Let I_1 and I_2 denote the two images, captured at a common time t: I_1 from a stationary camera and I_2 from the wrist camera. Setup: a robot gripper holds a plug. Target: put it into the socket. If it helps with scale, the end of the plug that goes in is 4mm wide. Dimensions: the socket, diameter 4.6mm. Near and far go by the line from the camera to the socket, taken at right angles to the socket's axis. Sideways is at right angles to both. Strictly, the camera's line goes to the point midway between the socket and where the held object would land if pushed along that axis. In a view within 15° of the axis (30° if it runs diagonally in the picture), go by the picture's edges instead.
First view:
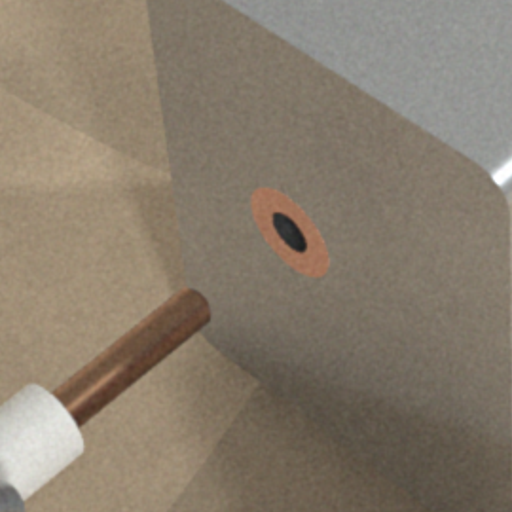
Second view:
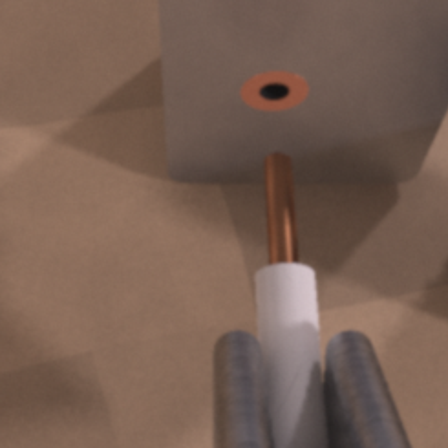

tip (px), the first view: (200, 301)
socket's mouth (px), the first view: (289, 232)
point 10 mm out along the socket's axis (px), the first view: (213, 294)
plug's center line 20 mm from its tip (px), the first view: (37, 432)
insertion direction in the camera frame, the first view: [0.72, -0.53, 0.45]
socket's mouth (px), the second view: (274, 91)
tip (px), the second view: (277, 156)
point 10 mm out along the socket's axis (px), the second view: (278, 148)
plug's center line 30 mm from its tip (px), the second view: (290, 365)
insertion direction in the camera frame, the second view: [0.00, -0.86, 0.51]
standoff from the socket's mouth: 11.5 mm
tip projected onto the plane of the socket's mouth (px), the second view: (273, 90)
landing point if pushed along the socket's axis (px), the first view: (288, 230)
